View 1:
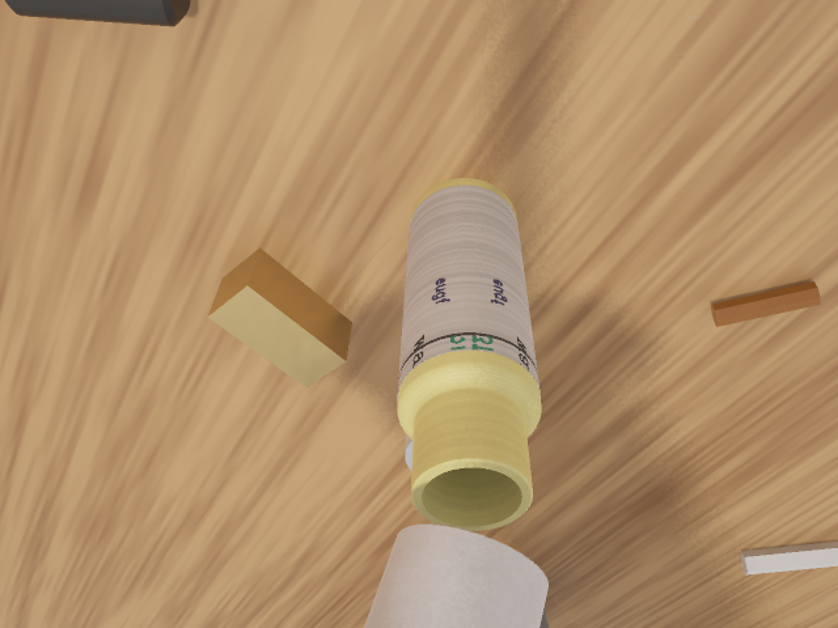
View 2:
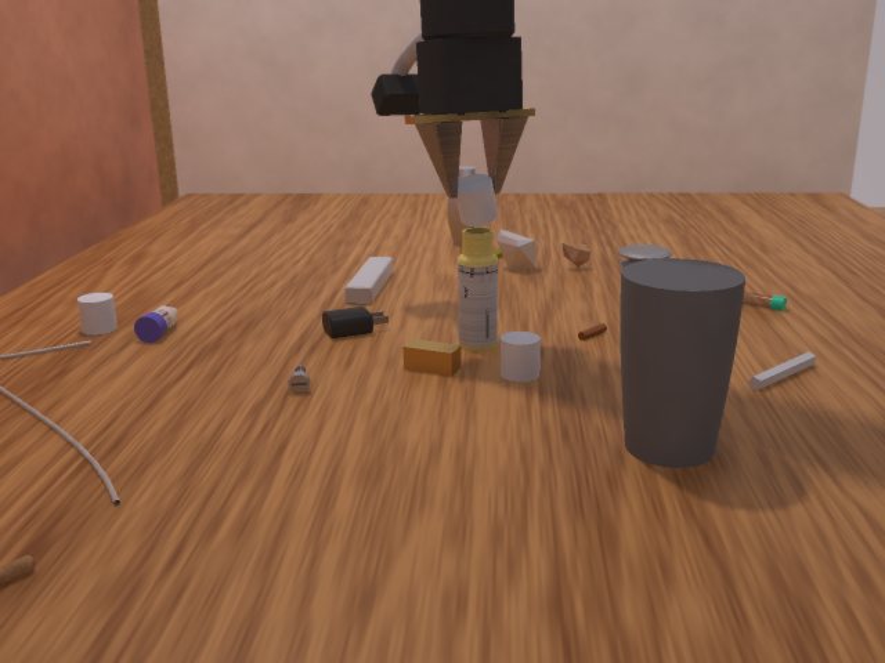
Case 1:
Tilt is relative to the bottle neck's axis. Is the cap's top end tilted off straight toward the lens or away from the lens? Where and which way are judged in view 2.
Toward the lens, 17 degrees.
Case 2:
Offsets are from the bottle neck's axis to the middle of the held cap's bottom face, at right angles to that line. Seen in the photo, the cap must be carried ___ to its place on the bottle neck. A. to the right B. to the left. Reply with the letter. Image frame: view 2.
B
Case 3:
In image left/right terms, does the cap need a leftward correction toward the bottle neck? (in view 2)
Yes
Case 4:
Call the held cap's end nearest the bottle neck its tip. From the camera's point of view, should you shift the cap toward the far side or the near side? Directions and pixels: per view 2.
The far side
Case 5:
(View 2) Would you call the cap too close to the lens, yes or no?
Yes
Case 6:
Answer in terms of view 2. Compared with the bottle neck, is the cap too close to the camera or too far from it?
Too close
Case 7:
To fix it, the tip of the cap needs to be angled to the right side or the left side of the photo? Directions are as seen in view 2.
It needs to be angled to the left side.
